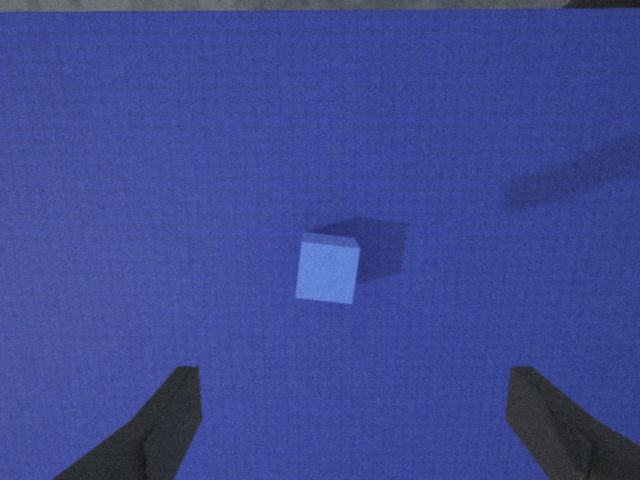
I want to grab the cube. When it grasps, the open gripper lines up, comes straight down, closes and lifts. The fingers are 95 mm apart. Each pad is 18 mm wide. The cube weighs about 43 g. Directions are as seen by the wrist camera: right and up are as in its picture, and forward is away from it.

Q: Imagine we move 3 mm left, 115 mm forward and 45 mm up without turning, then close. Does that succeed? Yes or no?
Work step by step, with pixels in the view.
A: Open fingertips: (255, 243) and (406, 243)
Their height above the table: 31 mm
Way in: clear.
The fingers overlap it by 5 mm from their tips.
Width at the pads: 36 mm
Once gripped, the pads press on it head-on.
Weight: about 43 g
Center of mass: (326, 265), 15 mm horizontally from the middle of where it's gripped
The pads can hold that.
Answer: Yes

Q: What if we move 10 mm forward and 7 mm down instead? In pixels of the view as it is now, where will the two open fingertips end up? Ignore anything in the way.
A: (210, 401) and (492, 401)

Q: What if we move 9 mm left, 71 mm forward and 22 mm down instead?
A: (229, 377) and (416, 377)

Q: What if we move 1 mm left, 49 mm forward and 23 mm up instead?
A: (234, 293) and (446, 293)

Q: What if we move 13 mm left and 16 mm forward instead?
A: (179, 373) and (447, 373)

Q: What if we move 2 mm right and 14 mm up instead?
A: (206, 347) and (513, 346)

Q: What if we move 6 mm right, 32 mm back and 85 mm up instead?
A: (181, 73) and (610, 71)

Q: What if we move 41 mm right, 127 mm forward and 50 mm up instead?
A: (325, 236) and (469, 235)
